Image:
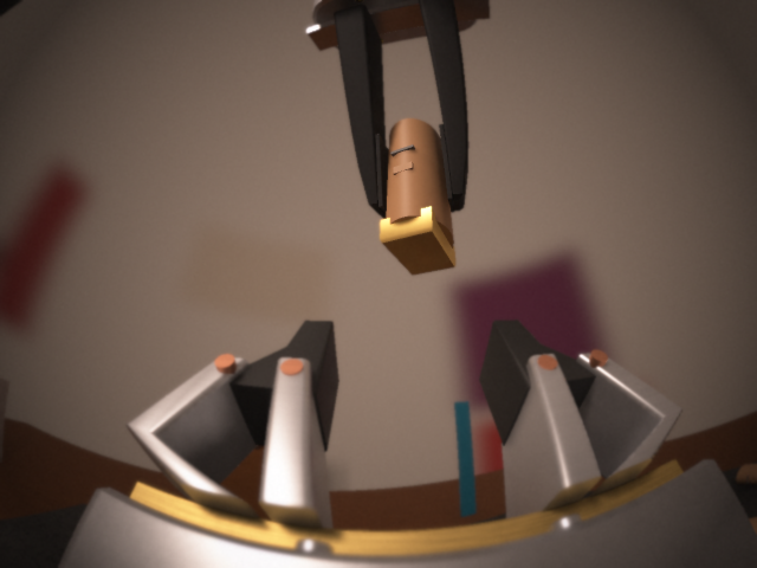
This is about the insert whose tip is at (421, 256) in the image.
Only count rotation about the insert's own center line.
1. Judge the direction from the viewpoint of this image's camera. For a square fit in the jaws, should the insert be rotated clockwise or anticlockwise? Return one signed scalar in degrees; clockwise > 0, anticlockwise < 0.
12
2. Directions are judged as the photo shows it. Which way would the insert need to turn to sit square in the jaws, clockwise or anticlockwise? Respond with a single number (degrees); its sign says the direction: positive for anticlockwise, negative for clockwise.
-12
